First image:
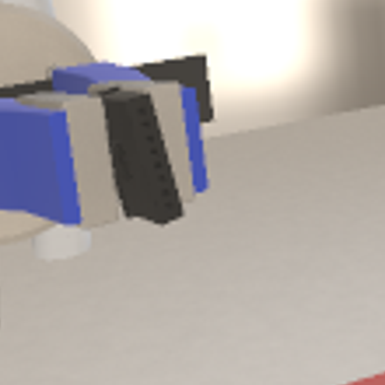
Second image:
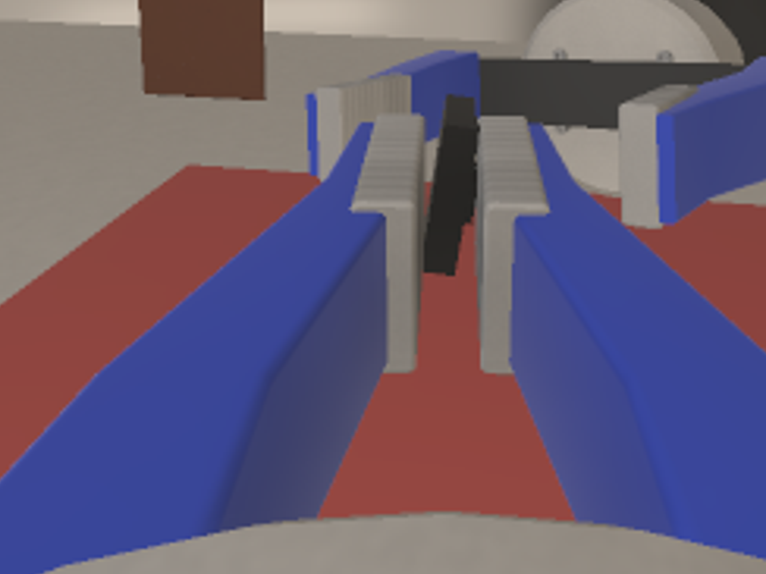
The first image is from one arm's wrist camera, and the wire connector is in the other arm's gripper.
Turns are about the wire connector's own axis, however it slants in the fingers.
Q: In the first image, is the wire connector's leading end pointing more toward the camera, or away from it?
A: Toward
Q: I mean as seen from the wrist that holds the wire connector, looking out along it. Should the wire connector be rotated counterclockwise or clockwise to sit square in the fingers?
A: Counterclockwise
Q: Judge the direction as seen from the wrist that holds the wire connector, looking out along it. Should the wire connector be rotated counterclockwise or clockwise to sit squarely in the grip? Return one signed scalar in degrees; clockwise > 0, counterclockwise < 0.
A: -8.3
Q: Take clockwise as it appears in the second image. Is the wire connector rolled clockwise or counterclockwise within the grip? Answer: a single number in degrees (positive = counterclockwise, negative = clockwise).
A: -8.3
